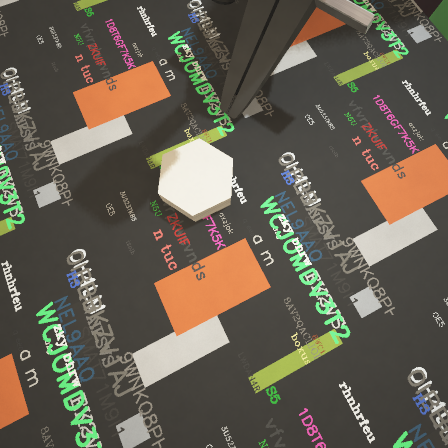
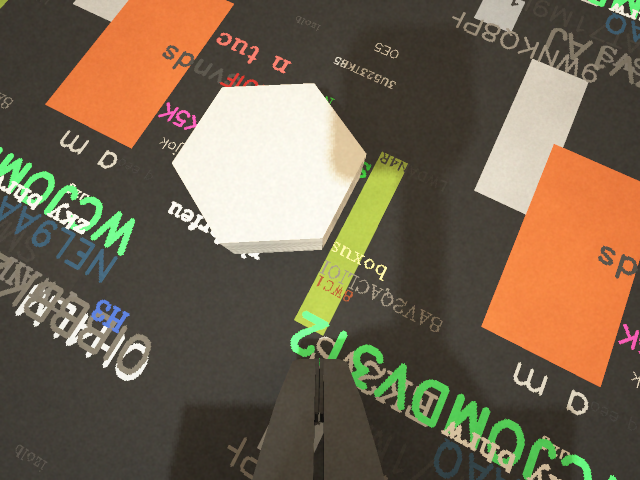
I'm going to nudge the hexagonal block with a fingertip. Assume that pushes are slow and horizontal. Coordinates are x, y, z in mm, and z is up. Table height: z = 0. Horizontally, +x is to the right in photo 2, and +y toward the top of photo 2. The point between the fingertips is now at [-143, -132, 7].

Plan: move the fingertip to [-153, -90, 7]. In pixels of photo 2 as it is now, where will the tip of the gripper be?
[287, 224]

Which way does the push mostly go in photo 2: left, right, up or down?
up

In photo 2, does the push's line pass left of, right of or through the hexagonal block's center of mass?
Through it

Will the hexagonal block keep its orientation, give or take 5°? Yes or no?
Yes
